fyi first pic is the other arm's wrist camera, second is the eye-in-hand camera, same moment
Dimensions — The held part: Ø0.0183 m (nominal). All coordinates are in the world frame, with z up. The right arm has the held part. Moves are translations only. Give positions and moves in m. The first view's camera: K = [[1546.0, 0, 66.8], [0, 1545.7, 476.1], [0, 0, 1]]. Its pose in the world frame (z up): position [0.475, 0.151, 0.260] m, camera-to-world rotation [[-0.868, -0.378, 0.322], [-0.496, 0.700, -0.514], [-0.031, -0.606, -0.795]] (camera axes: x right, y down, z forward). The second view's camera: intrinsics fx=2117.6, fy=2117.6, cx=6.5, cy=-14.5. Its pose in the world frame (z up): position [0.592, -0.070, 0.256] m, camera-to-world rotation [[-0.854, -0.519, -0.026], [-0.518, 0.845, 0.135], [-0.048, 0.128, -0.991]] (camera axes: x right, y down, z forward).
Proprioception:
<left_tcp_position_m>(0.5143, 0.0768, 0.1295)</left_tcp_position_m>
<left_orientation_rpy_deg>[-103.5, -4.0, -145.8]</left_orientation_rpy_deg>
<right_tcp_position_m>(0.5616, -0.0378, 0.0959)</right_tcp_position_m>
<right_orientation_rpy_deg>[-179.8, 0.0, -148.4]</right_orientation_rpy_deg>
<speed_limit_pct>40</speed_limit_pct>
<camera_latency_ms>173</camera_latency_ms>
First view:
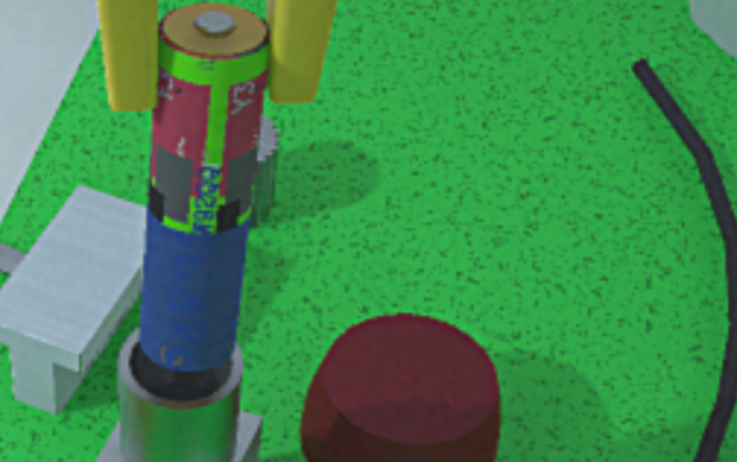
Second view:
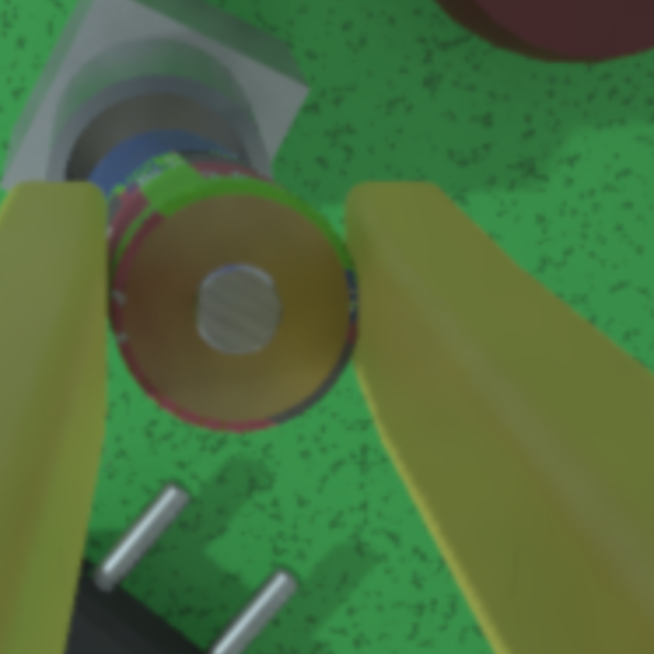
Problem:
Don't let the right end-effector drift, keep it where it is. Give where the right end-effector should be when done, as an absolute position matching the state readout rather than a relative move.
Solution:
(0.5616, -0.0378, 0.0959)
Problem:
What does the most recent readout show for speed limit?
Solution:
40%
